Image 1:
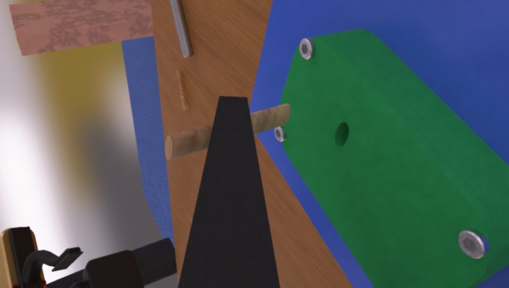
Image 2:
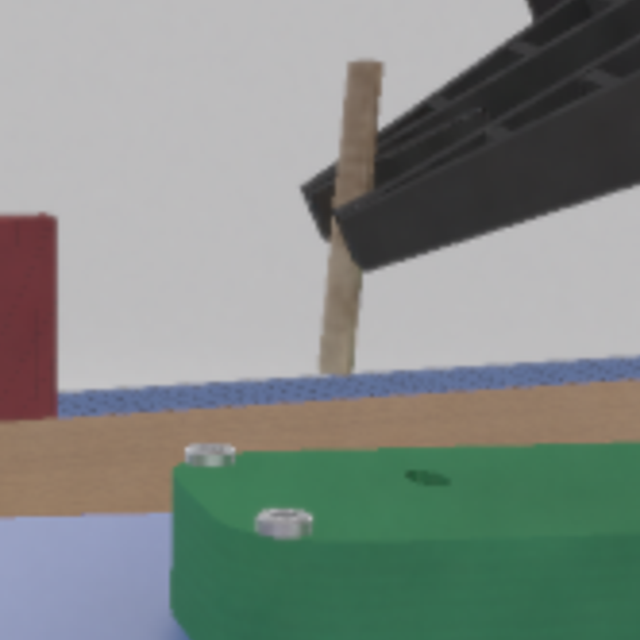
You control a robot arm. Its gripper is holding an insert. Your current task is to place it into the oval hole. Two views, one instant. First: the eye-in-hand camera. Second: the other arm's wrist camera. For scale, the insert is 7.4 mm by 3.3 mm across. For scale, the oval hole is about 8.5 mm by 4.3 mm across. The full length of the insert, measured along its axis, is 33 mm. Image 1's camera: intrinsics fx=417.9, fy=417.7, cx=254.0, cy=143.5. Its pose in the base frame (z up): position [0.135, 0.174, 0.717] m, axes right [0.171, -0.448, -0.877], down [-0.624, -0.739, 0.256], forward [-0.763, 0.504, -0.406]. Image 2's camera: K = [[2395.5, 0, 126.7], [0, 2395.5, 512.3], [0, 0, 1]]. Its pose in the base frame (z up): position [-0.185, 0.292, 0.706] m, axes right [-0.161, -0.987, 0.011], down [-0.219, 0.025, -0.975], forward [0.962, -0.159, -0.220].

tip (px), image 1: (284, 114)
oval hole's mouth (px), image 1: (341, 134)
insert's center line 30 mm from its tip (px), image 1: (179, 145)
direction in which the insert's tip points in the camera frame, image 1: [0.81, -0.26, 0.53]
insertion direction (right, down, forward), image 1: [0.88, -0.26, 0.41]
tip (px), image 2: (335, 374)
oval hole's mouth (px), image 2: (427, 478)
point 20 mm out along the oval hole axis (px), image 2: (435, 293)
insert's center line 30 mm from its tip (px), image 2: (363, 88)
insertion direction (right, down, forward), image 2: [-0.01, 0.98, 0.22]
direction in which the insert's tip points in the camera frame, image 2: [-0.09, 0.99, 0.10]
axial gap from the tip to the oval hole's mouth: 11.4 mm
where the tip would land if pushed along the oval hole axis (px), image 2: (331, 479)
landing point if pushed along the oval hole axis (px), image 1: (320, 105)
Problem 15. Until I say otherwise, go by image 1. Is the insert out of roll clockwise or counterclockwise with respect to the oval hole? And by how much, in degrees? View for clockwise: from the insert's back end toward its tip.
0°
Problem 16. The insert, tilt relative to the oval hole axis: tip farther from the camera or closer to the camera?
farther
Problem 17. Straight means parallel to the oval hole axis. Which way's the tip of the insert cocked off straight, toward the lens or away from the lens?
Away
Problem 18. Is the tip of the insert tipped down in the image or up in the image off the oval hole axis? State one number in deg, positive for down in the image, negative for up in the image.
-1
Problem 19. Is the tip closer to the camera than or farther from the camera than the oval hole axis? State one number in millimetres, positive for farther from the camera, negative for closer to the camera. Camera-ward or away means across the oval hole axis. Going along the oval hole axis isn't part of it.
5.3
